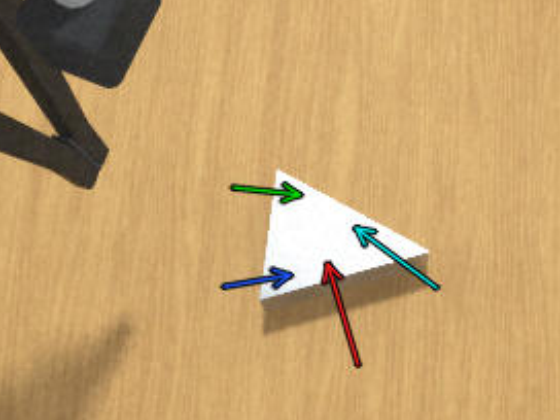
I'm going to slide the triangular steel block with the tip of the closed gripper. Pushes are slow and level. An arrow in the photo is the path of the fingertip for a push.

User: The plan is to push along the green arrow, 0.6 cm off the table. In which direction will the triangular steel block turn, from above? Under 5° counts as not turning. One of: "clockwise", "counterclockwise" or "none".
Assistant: clockwise
